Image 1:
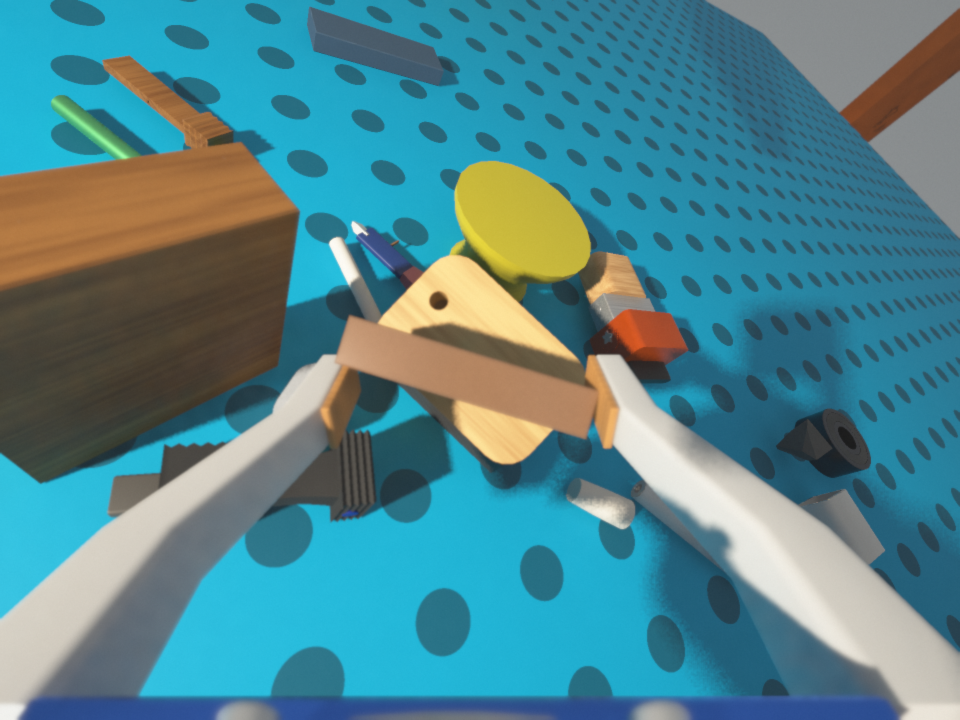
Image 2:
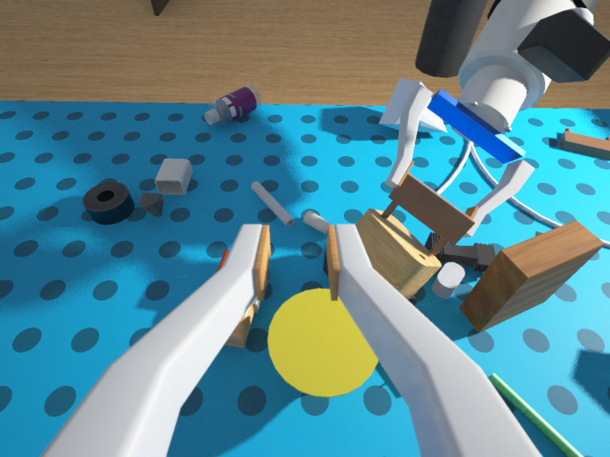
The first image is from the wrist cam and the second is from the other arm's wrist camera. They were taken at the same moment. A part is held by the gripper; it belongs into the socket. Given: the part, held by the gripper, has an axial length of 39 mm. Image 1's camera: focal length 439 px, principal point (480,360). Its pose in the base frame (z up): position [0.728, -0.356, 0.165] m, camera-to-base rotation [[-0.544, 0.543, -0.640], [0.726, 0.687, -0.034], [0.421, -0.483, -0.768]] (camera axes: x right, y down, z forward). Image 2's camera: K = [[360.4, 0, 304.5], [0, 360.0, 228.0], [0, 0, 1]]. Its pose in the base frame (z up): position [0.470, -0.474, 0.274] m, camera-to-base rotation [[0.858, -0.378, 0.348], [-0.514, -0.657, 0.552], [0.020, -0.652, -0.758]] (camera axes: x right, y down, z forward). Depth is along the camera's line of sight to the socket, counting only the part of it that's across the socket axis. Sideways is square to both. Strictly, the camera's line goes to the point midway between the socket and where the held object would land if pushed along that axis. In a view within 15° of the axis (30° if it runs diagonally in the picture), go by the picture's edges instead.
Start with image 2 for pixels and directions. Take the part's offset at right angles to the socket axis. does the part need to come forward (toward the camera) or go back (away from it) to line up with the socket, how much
forward, 11 mm

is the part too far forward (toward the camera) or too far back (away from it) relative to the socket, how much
too far back, 11 mm

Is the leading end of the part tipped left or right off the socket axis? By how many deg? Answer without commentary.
1 degree right

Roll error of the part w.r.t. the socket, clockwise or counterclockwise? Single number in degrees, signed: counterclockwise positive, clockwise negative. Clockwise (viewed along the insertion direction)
27

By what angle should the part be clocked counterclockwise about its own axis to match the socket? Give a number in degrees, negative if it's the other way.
-27

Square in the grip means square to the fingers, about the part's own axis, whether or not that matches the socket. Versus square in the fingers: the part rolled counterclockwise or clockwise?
Clockwise

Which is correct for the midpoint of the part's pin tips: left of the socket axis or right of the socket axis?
Right

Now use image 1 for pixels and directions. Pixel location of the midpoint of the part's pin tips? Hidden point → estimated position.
(469,377)

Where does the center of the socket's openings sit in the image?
(490,350)

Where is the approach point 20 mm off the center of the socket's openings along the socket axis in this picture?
(492,344)

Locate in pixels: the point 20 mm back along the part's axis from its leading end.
(468,377)

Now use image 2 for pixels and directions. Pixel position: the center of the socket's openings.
(401,235)

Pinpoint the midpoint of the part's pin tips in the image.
(408,234)

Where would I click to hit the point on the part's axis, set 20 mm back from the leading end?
(424,215)

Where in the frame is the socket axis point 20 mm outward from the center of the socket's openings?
(418,216)

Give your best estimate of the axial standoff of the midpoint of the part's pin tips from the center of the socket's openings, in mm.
1

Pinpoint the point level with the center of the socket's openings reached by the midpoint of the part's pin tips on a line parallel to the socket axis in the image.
(407,235)

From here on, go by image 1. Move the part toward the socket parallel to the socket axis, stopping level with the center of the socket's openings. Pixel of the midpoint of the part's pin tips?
(469,377)
